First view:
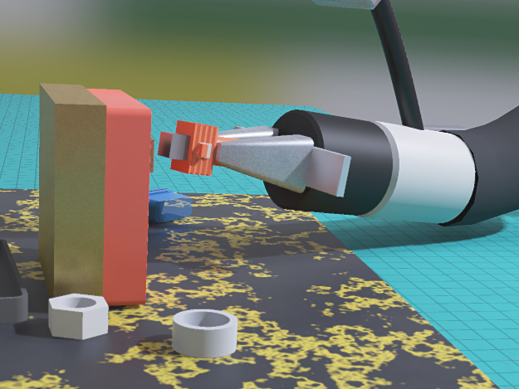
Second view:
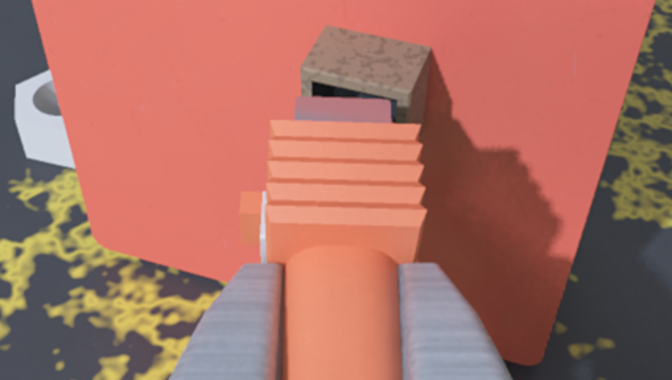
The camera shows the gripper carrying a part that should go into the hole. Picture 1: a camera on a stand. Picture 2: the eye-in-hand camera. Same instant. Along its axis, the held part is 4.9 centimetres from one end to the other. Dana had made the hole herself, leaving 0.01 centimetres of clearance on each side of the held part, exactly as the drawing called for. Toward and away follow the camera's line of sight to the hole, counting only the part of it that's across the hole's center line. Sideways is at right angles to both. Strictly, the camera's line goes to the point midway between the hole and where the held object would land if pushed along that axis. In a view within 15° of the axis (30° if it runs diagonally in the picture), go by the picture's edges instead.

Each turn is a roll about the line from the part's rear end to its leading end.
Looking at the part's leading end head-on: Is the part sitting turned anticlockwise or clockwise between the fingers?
Anticlockwise
